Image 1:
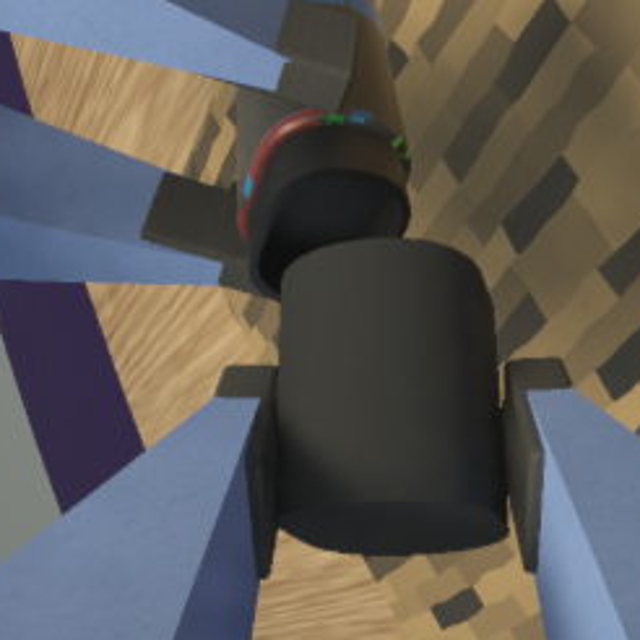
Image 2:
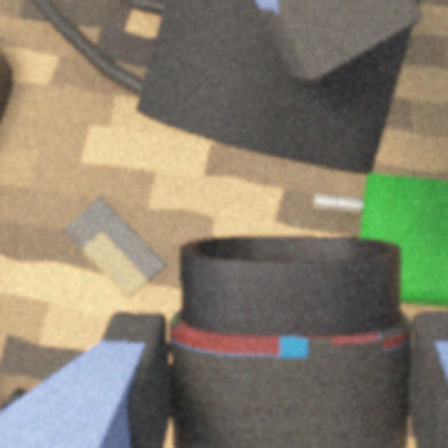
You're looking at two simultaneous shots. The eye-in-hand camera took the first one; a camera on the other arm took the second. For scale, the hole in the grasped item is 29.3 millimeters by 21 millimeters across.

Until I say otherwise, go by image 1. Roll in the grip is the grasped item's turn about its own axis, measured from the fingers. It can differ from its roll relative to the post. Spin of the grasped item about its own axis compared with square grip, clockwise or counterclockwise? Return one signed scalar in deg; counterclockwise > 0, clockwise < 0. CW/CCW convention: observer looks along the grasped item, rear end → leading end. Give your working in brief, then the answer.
Across its leading end, its midline runs from (299,310) to (487,286)
Square in the fingers, that would run from (295,301) to (488,296)
So it's rolled about 13° counterclockwise
Answer: 13
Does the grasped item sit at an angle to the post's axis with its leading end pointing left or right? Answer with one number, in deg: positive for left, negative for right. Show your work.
Leading end at (391,299)
20 mm back along its center line: (395,452)
If it were straight, that would be at (414,433)
The difference has a component of 21.1 px left
At about 8.73 px/mm, that's 21.1 / 8.73 = 2.4 mm
Its rear end leans asin(2.4 / 20) = 7° that way, so its leading end points right
Answer: -7
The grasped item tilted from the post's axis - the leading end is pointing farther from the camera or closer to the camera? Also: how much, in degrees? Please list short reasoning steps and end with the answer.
If it were straight, the grasped item would be seen about 51° from end-on
It's seen about 65° from end-on
Its rear end leans 65 - 51 = 14° farther from the camera, so its leading end points closer to the camera
Answer: 14° closer
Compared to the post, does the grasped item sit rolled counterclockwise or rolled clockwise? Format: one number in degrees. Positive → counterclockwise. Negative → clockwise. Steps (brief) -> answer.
Across its leading end, its midline runs from (299,310) to (487,286)
Matched to the post, that would run from (298,285) to (478,311)
So it's rolled about 36° counterclockwise
Answer: 36
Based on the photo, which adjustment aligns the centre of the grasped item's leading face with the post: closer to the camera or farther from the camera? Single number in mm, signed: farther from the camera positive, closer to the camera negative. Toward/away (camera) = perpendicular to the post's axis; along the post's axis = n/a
2.0
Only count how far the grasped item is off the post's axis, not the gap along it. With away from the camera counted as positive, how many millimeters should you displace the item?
2.0 mm
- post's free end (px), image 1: (328,243)
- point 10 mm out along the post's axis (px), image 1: (334,299)
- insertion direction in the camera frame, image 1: [-0.11, -0.64, 0.76]
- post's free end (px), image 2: (290,247)
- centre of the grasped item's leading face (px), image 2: (255,142)
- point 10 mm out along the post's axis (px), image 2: (290,168)
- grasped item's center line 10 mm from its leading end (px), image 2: (276,69)
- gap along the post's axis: 12.9 mm
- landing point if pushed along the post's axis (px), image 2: (255,240)
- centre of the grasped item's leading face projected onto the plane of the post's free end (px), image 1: (379,226)
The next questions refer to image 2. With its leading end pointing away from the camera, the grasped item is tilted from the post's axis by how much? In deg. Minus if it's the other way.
1
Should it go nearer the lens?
Yes
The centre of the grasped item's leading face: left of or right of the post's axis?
left
